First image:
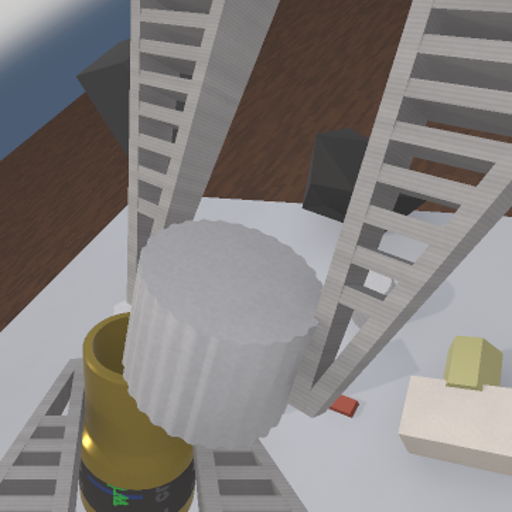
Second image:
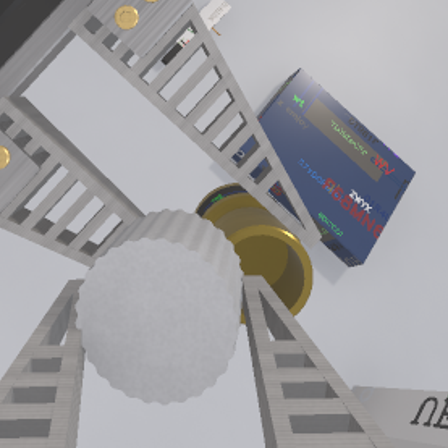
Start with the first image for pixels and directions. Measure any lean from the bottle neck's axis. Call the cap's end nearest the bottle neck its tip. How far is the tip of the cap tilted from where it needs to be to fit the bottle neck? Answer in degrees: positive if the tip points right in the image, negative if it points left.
-8°

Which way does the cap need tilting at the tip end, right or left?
Right

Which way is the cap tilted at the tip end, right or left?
Left

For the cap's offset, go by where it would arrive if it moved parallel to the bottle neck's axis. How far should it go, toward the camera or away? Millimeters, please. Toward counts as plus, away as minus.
-13.9 mm

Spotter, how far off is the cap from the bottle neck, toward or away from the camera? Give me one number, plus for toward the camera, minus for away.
+13.9 mm

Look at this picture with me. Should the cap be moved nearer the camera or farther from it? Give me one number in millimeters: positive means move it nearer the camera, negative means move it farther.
-13.9 mm

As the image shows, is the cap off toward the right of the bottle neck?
Yes

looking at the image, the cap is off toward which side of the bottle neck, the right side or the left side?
the right side

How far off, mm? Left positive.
-12.0 mm

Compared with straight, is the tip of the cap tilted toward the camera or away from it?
The tip is tilted 7° away from the camera.

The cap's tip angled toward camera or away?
away

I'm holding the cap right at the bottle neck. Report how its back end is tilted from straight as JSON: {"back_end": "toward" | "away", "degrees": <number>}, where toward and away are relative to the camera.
{"back_end": "toward", "degrees": 7}
